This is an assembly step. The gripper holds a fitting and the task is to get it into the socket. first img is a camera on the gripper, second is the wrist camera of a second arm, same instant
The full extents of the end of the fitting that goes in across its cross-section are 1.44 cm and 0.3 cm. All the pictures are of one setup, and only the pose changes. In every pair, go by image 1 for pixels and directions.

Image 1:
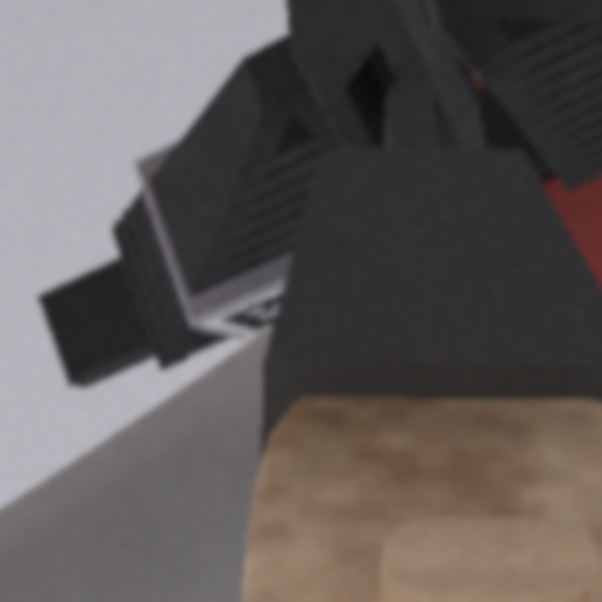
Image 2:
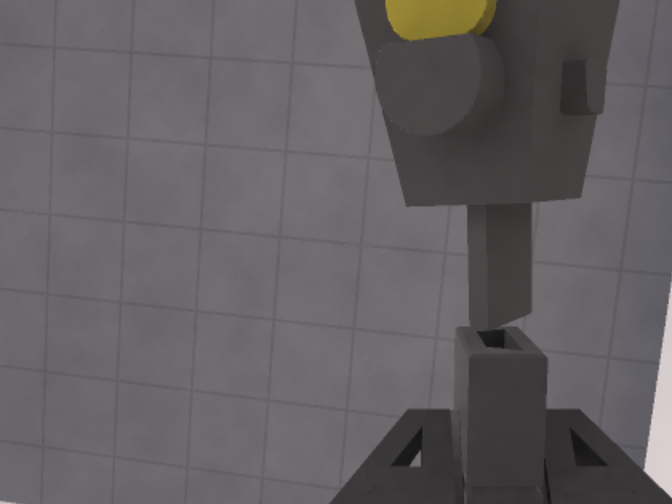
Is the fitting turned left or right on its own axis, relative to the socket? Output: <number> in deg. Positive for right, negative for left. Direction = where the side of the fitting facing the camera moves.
28
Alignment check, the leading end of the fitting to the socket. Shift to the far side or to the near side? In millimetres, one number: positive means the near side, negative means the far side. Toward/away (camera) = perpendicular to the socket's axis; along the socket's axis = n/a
-0.2
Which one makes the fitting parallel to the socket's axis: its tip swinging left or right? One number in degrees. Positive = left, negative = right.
2
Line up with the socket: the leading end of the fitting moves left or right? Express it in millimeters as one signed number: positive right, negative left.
-0.2

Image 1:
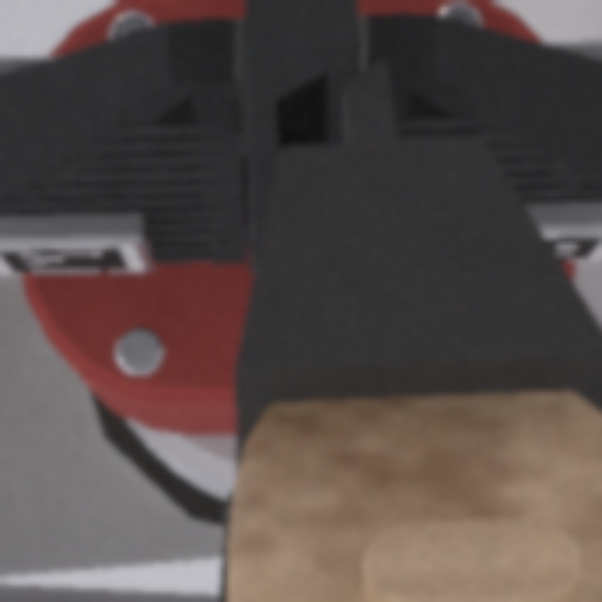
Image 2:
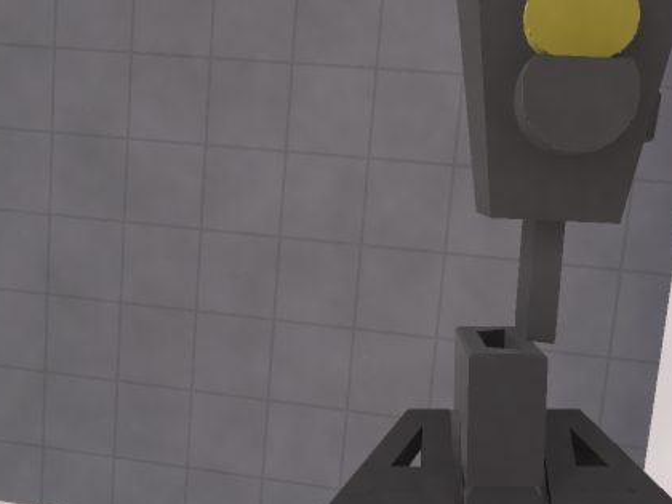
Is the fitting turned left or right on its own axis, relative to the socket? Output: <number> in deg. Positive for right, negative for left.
1
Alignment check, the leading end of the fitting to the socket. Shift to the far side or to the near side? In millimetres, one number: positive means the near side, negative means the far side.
-2.0
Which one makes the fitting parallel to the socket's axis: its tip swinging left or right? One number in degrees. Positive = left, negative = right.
-3
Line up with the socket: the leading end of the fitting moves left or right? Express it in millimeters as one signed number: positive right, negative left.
-4.5

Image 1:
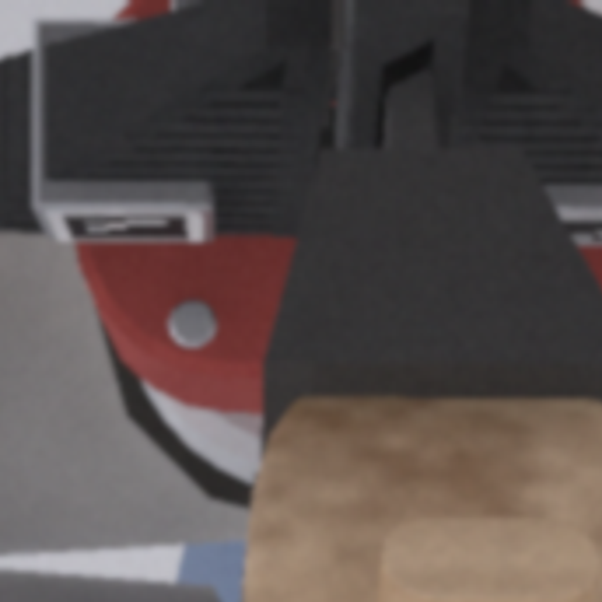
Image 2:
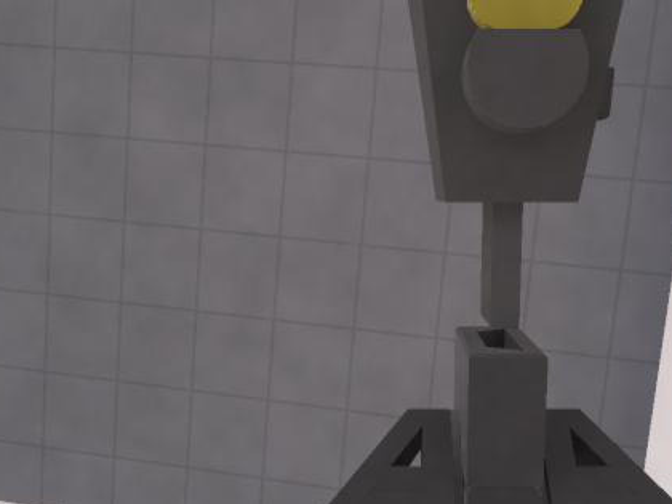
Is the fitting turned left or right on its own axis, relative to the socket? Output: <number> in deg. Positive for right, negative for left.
0
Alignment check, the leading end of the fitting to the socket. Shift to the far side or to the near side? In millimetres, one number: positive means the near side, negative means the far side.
0.0
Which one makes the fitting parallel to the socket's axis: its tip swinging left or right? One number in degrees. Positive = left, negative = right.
0
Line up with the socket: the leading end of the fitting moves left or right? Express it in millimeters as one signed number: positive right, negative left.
0.0

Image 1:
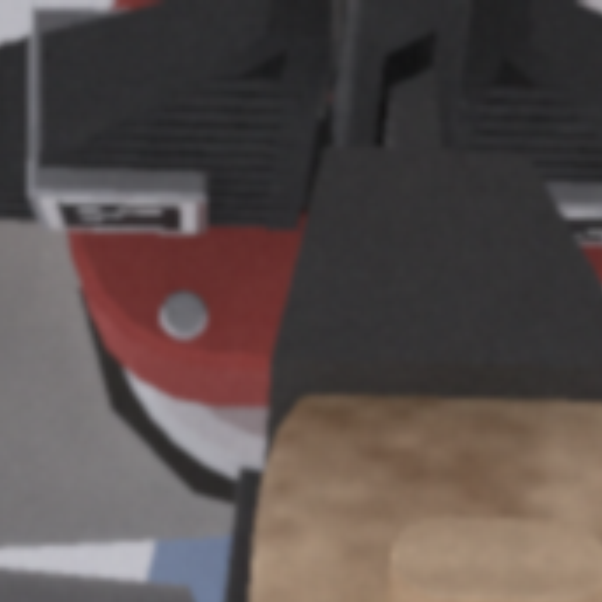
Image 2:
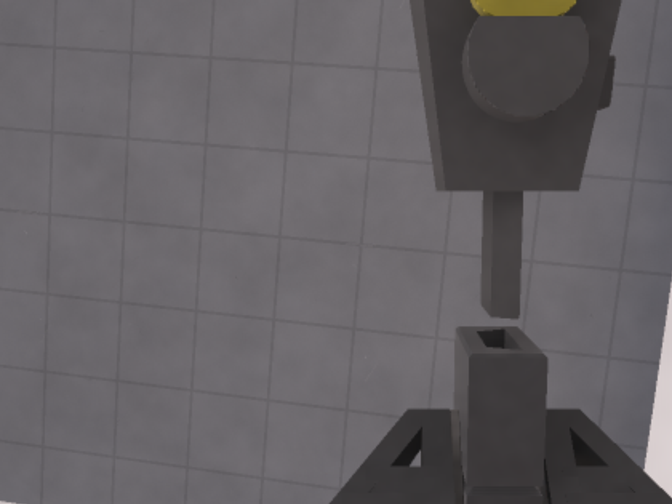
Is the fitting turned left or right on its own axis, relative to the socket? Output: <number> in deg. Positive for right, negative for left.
0
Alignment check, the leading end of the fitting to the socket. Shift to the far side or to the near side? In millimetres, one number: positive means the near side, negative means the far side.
0.1
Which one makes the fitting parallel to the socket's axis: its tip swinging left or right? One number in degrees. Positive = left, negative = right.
0
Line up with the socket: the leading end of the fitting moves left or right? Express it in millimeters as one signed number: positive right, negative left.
0.0

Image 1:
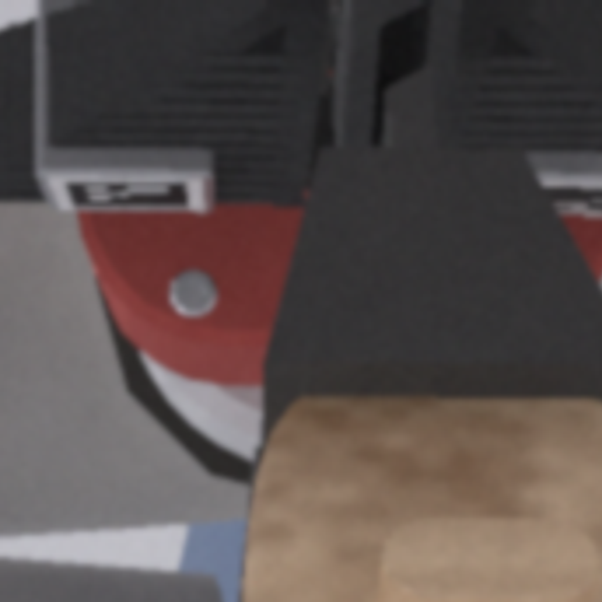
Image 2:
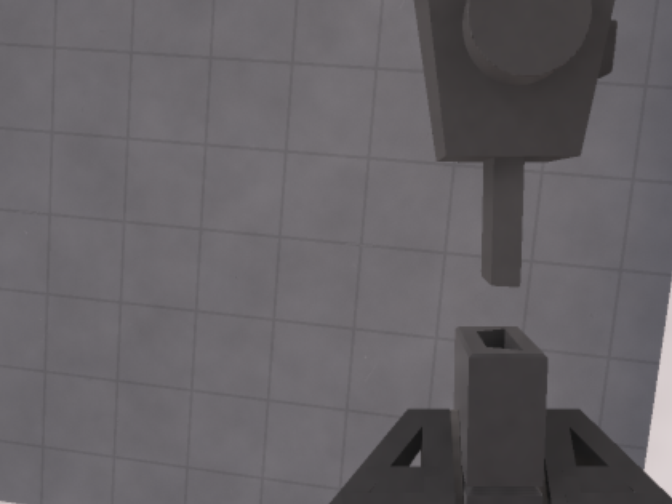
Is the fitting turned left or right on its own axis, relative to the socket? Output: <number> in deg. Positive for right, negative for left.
0
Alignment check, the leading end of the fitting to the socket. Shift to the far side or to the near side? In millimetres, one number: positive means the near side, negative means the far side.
0.3
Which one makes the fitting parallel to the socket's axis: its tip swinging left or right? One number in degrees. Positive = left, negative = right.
0
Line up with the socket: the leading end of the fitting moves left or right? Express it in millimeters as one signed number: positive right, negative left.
0.1

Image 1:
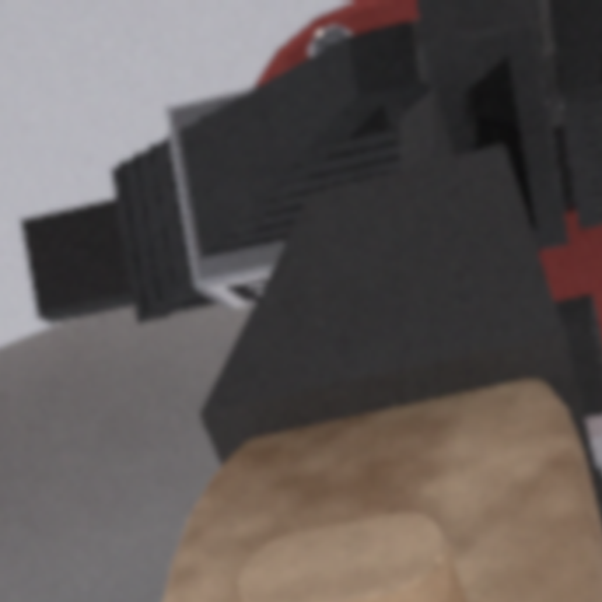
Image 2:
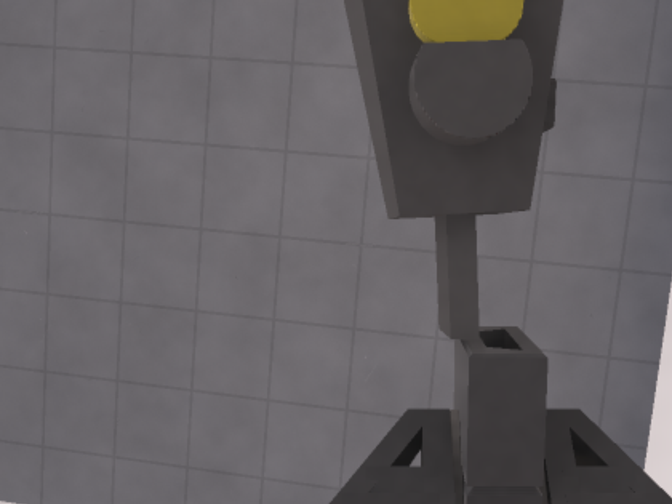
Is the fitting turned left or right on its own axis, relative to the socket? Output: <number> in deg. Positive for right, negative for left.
-4
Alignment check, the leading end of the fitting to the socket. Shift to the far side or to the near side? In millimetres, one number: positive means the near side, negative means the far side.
0.2
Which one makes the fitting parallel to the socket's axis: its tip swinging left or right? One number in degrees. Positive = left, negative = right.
3
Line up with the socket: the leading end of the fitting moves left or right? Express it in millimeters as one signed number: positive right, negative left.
4.7
